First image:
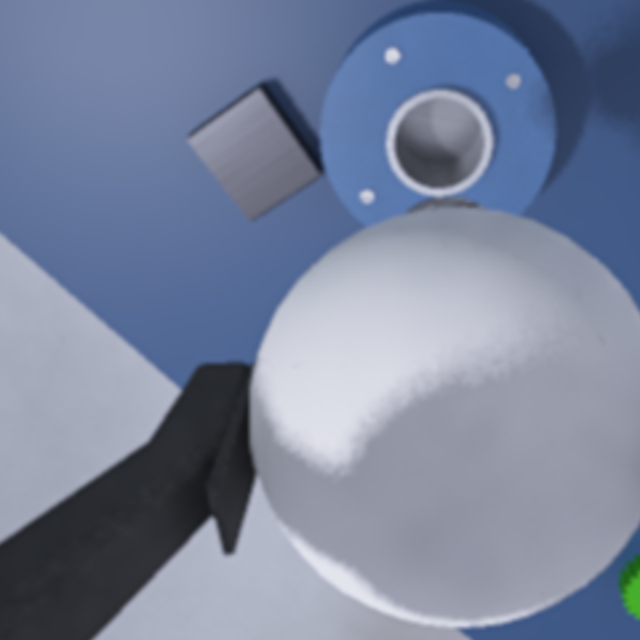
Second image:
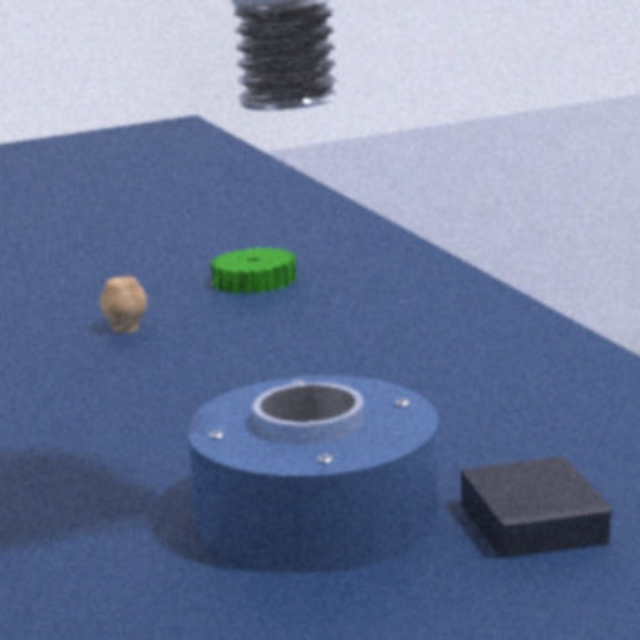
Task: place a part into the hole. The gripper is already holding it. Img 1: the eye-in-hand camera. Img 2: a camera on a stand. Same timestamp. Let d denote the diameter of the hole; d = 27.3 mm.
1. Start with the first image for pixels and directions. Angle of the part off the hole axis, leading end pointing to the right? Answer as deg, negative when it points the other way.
0

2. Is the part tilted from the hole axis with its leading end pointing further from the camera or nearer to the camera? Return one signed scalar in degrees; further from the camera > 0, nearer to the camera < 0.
0

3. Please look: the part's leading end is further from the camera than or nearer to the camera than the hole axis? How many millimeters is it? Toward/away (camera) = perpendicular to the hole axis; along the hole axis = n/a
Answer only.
Nearer, 1 mm
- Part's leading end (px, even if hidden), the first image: (447, 252)
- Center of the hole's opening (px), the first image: (439, 144)
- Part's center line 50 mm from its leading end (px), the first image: (453, 378)
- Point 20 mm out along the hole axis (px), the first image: (440, 164)
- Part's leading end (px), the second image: (288, 101)
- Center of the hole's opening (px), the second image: (307, 403)
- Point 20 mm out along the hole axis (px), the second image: (304, 337)
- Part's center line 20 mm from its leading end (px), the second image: (283, 21)
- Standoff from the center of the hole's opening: 85 mm
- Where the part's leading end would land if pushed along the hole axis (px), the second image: (304, 404)
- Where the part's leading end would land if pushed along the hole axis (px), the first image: (441, 141)

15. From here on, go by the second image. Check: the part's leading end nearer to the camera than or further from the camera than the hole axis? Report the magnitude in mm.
Nearer, 1 mm
